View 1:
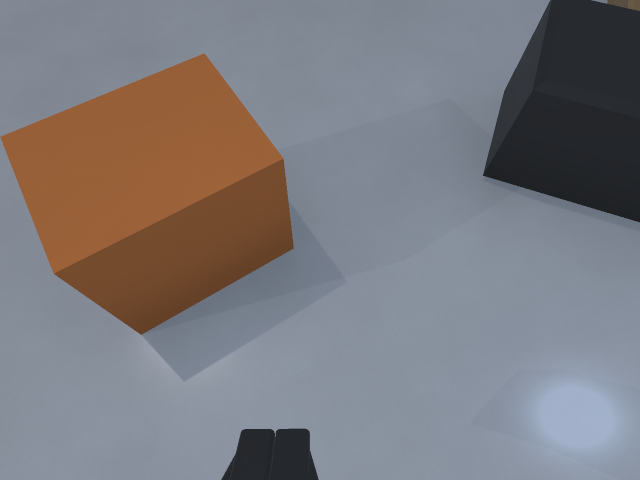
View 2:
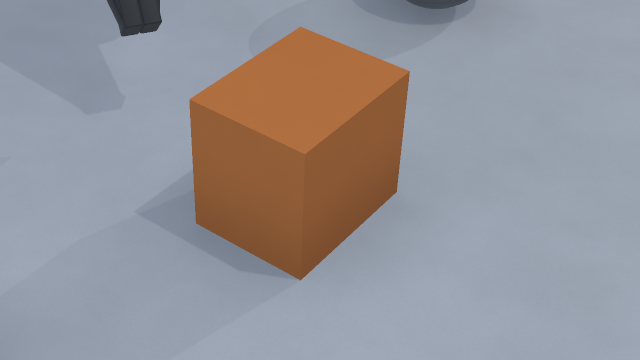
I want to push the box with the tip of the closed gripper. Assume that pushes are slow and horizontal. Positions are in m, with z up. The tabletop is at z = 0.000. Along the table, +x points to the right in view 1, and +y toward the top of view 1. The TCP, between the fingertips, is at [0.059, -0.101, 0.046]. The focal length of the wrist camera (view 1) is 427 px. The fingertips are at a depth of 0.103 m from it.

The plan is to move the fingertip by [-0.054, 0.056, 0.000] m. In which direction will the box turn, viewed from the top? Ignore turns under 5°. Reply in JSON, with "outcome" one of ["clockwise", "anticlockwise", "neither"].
{"outcome": "clockwise"}

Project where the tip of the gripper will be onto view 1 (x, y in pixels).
[104, 246]

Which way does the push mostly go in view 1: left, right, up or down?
up

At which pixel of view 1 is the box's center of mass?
[171, 201]

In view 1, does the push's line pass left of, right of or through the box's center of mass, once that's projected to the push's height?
Left of it
